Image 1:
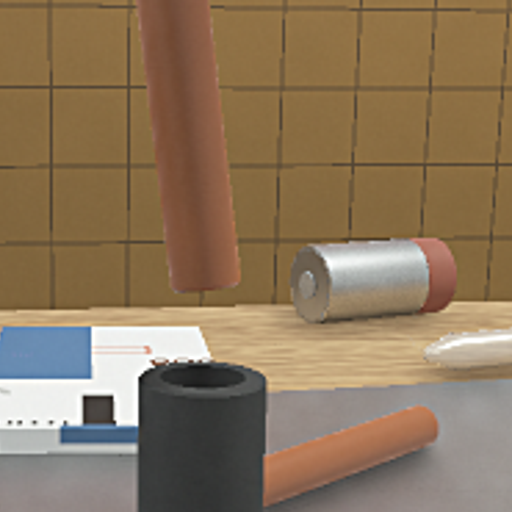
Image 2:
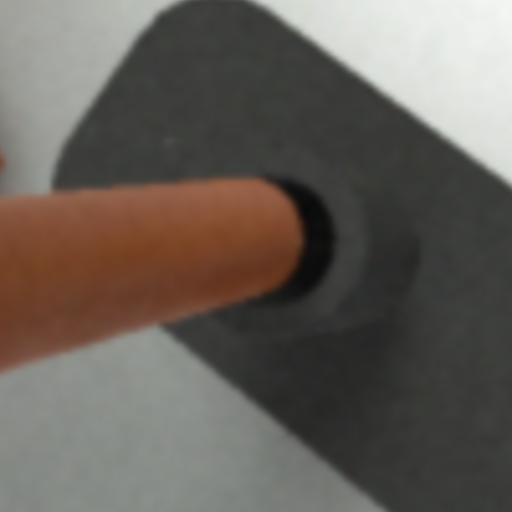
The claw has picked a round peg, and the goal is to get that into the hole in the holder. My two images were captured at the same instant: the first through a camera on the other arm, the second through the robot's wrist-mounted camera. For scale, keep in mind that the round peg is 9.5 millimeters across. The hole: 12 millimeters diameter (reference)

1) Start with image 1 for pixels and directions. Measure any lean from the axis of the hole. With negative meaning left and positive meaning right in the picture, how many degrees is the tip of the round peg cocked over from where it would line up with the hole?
8°

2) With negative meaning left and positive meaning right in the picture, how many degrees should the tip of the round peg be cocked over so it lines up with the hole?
-8°

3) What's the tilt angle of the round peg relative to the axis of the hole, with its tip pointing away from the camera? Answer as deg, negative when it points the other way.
-5

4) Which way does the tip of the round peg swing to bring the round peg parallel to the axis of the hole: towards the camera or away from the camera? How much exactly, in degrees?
away, 5°
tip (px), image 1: (206, 287)
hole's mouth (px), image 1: (202, 376)
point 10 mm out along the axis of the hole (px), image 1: (204, 305)
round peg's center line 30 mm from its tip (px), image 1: (179, 62)
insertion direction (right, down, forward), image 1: [-0.01, 0.97, 0.23]
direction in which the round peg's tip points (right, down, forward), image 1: [0.13, 0.98, 0.14]
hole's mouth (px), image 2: (270, 241)
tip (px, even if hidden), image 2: (246, 236)
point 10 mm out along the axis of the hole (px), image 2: (244, 237)
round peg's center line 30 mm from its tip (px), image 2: (71, 270)
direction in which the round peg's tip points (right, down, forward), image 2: [0.46, -0.15, 0.88]
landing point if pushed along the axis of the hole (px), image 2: (279, 242)
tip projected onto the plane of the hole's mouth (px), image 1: (204, 378)
